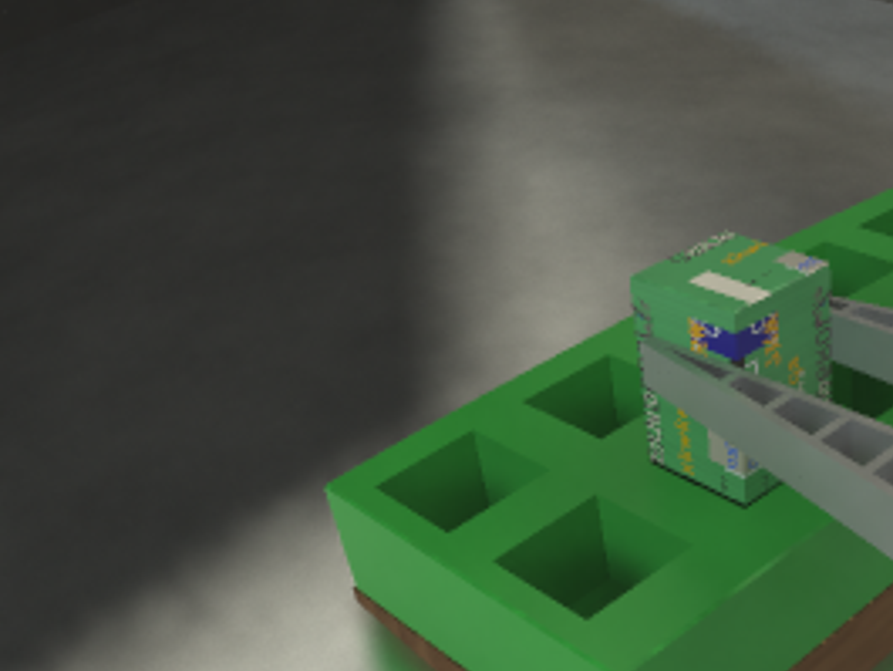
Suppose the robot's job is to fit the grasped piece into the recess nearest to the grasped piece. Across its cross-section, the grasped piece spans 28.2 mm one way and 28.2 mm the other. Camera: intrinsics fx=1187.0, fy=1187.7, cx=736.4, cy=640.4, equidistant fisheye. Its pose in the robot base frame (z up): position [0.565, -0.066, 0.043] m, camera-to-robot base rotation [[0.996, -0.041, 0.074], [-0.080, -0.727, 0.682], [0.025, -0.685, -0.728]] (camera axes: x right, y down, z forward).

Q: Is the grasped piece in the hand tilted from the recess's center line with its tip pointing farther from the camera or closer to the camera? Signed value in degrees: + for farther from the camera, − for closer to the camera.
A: 0

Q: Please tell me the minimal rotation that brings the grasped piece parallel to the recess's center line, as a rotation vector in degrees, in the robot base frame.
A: [0, 0, 0]

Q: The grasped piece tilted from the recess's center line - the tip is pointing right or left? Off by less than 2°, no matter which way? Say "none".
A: none

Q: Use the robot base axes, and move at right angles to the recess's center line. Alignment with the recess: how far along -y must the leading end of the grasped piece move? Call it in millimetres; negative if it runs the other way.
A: 0

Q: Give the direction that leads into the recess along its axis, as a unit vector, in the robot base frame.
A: [0.08, -0.08, -0.99]

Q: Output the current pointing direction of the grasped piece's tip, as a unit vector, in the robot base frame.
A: [0.07, -0.08, -0.99]

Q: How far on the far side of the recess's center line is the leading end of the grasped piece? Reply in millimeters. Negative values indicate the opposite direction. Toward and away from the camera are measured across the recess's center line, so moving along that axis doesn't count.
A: 0
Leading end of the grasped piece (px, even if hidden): (741,453)
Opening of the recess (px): (740,454)
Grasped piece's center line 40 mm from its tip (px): (730,288)
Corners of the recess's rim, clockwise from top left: (647,461), (736,406), (833,448), (745,509)
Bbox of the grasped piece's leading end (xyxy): [652, 408, 829, 504]
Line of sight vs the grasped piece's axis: 57°
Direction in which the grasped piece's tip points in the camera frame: [0.05, 0.74, 0.67]

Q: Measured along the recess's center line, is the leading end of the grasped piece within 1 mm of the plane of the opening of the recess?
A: Yes
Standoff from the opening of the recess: 0 mm
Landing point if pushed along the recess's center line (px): (741,454)
